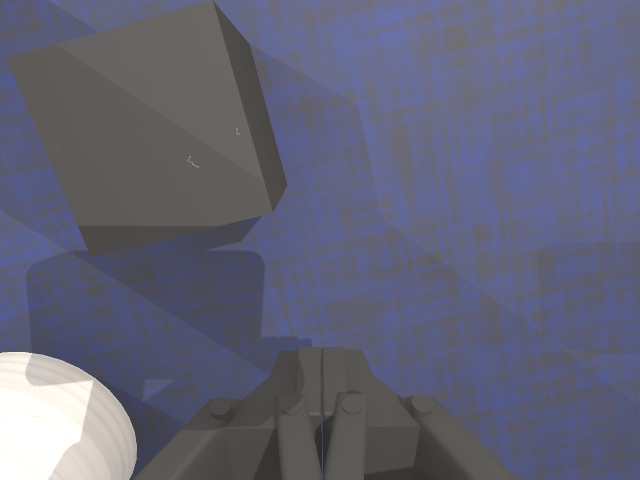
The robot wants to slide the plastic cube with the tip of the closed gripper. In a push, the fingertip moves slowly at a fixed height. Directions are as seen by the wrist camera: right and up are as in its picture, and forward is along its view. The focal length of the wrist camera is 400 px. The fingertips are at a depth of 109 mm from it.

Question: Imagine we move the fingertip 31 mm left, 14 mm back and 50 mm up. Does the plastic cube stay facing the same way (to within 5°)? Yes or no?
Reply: Yes

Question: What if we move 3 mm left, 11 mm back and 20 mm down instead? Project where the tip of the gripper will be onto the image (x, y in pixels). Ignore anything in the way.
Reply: [307, 475]

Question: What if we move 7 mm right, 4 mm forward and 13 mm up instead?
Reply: [346, 327]

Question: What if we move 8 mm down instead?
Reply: [321, 409]

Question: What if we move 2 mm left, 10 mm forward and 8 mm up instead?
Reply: [313, 340]

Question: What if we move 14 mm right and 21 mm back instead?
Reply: [385, 411]

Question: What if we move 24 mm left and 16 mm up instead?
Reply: [234, 319]
